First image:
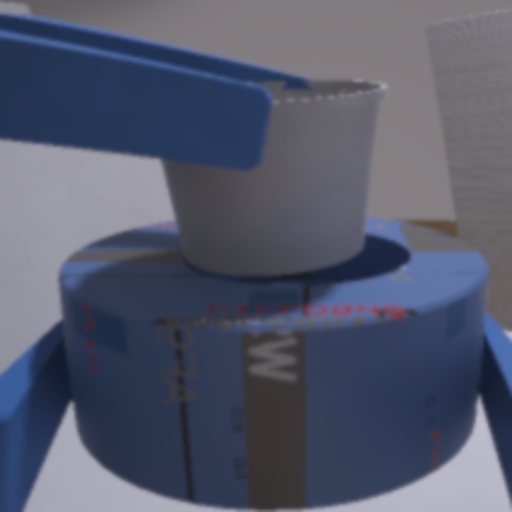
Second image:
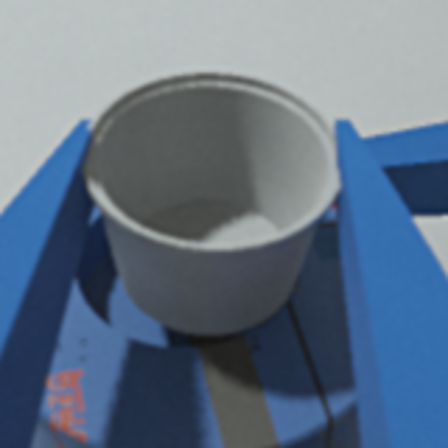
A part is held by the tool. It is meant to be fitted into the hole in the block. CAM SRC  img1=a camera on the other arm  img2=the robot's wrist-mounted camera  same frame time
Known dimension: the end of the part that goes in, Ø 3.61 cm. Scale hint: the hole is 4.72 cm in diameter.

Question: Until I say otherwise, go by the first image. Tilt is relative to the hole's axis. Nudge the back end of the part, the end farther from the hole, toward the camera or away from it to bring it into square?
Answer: Away from it

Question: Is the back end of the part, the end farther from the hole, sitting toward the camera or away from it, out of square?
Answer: Toward the camera

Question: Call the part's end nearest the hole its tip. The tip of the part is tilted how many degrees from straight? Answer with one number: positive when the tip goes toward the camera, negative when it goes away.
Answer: -3°

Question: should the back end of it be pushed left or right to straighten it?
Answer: right

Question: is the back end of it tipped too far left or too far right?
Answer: left

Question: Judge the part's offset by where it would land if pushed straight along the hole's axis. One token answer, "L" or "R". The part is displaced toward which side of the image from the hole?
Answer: L

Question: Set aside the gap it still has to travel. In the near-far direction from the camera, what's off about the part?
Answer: It's too near the camera.
